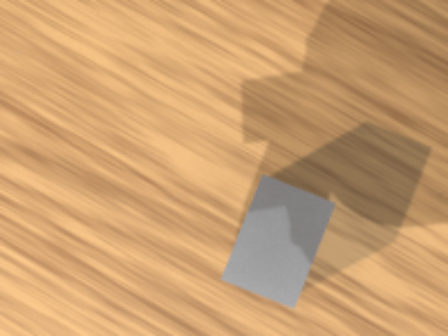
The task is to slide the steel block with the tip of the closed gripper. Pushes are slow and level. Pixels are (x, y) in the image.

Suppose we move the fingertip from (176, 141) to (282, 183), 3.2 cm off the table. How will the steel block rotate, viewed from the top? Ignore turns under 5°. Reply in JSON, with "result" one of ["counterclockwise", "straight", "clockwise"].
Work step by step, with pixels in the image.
In the image, it goes mostly right.
The center of mass is at (277, 239).
The push's line passes above the center of mass.
Pushing right, above the center of mass, turns it clockwise.
Answer: {"result": "clockwise"}
